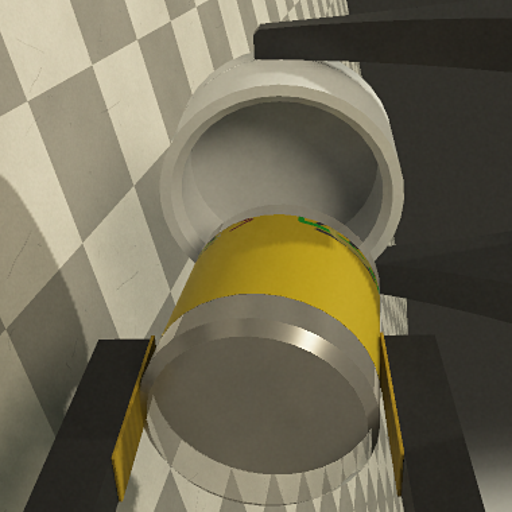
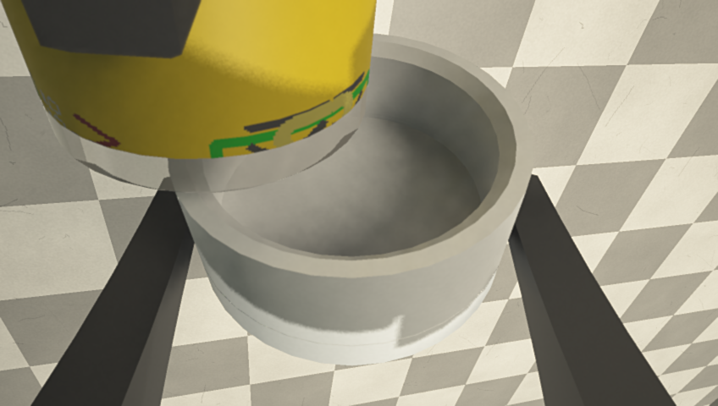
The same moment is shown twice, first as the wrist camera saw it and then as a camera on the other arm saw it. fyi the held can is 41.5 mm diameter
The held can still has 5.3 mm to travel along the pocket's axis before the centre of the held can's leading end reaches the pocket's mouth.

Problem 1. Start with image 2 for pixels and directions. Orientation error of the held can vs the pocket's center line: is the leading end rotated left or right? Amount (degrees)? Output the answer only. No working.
5 degrees left
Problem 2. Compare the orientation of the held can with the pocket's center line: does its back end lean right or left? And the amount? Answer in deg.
5 degrees right
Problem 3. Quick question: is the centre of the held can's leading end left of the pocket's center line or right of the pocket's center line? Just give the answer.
left
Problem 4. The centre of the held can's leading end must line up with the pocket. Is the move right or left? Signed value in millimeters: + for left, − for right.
-19
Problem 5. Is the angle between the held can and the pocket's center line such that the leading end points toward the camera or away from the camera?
toward
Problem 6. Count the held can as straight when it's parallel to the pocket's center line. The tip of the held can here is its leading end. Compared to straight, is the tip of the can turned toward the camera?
Yes
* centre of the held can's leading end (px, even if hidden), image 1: (287, 282)
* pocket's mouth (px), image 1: (282, 199)
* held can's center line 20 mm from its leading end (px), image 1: (275, 337)
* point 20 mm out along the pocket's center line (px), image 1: (278, 251)
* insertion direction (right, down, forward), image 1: [-0.01, -0.49, 0.87]
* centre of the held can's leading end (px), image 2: (218, 103)
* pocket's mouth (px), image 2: (350, 127)
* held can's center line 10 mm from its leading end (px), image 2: (209, 36)
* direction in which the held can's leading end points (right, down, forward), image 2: [-0.07, 0.73, 0.68]
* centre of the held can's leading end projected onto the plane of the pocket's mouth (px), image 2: (225, 132)
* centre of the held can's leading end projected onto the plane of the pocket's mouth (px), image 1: (288, 268)
